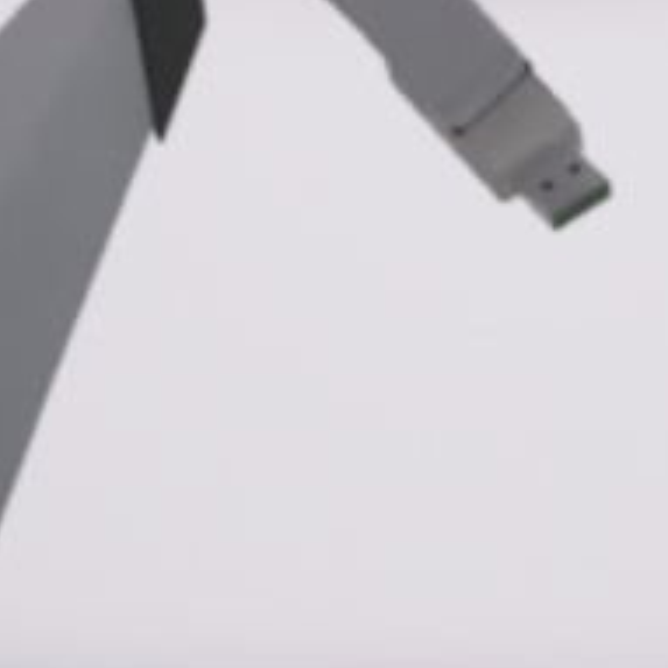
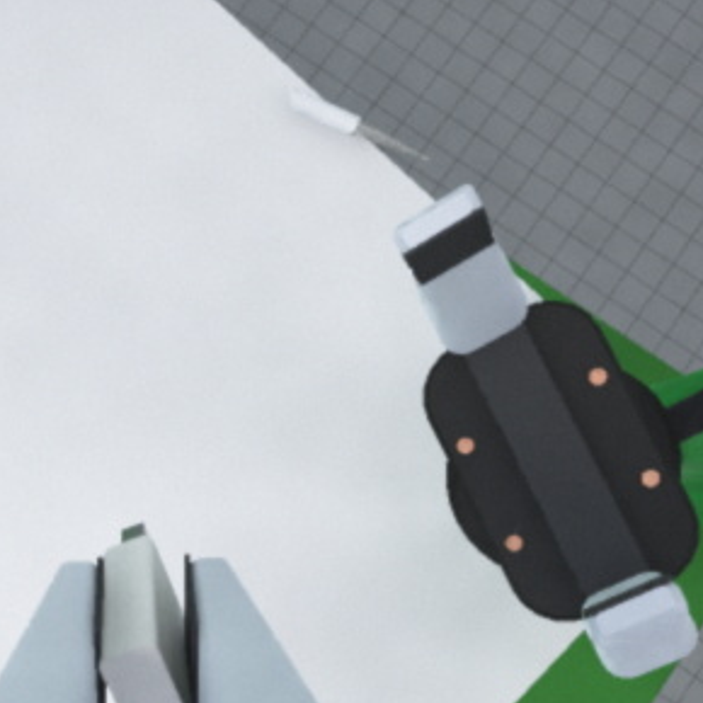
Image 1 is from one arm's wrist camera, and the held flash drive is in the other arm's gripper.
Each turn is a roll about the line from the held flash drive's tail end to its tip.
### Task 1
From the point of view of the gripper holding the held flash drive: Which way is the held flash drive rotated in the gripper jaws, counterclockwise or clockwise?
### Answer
Counterclockwise
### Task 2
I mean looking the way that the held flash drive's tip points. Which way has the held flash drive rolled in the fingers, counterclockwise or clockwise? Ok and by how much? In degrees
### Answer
Counterclockwise, 19°
